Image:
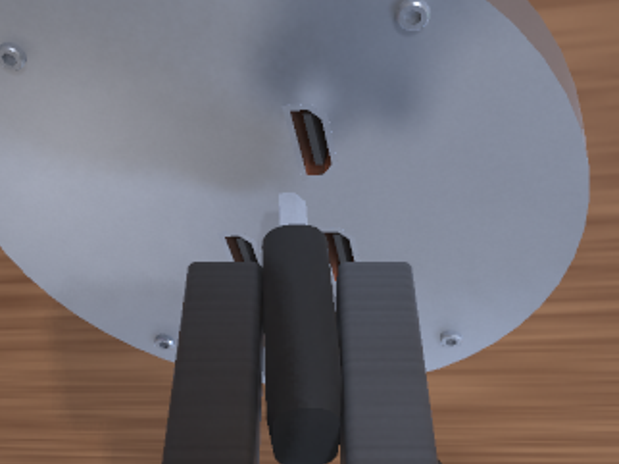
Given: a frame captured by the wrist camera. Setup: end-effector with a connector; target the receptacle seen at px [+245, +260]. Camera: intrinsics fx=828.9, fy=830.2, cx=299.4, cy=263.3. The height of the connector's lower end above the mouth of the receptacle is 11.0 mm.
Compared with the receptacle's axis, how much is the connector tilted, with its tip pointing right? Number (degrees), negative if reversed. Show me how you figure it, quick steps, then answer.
Tip at (292,223)
30 mm back along its center line: (301,360)
If it were straight, that would be at (263,370)
The difference has a component of 33.6 px right
At about 6.84 px/mm, that's 33.6 / 6.84 = 4.9 mm
Its back end leans asin(4.9 / 30) = 9° that way, so its tip points left
Answer: -9

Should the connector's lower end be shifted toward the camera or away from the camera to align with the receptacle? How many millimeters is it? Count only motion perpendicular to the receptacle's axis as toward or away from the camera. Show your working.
Tip at (292,223), receptacle at (245,260)
Gap along the axis ≈ 11.0 mm
Pushed straight in, it lands at (301,179)
Its miss has a component of 90.4 px toward the camera
Scale that way ≈ 3.57 px/mm
Offset = 90.4 / 3.57 = 25.3 mm
Answer: 25.3 mm away

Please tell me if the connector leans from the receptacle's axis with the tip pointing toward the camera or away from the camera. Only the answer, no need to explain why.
away

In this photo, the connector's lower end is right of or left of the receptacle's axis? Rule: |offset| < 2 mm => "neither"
right

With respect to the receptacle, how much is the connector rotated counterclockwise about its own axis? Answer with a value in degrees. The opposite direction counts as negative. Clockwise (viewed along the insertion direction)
-11

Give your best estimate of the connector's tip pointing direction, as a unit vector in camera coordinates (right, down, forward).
[-0.05, -0.69, 0.72]

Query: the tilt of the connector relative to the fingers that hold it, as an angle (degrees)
3

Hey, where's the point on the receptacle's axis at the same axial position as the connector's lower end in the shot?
(235,302)
